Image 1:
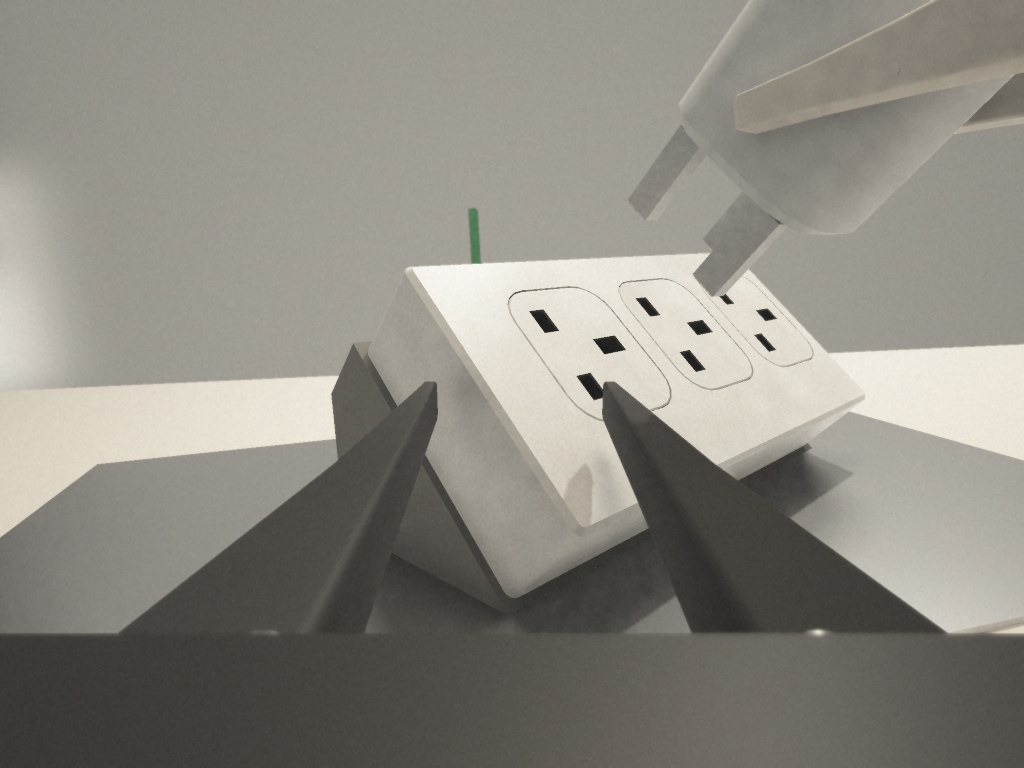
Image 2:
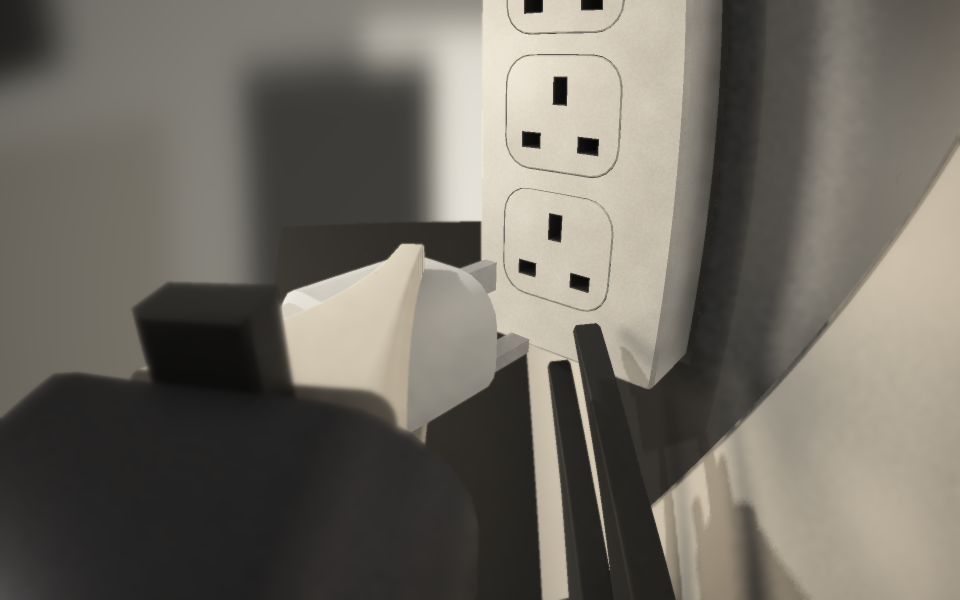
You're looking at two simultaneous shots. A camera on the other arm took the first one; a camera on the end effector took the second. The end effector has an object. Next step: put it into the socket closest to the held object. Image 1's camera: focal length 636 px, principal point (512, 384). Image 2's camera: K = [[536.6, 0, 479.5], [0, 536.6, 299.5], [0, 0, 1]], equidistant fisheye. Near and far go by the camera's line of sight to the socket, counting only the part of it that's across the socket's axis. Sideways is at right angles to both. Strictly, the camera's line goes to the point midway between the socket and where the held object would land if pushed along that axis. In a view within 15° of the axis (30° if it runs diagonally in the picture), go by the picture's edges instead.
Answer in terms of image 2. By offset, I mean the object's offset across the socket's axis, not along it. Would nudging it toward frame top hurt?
No

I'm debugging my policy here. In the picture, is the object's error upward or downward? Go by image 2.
Downward

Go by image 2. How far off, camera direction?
3.4 mm too close to the camera.

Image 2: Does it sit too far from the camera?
No.
